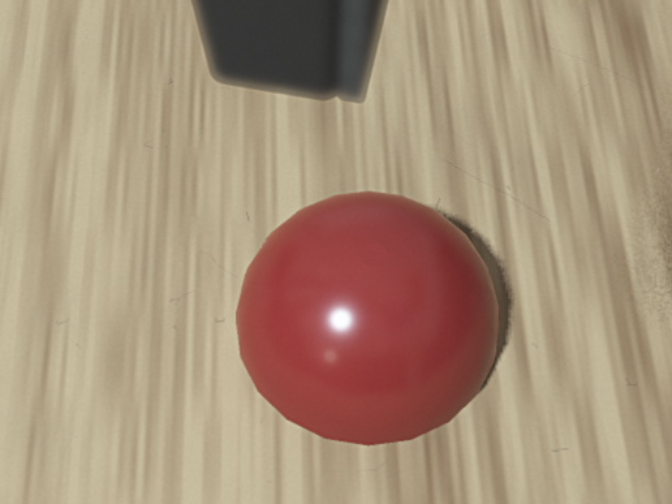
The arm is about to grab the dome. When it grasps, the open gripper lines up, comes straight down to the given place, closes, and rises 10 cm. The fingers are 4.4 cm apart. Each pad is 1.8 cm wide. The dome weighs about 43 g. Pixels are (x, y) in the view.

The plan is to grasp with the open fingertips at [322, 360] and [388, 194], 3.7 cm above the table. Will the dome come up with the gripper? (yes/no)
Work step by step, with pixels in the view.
Way in: clear.
Between the pads: nothing. They close 0.5 cm short of it.
Answer: no
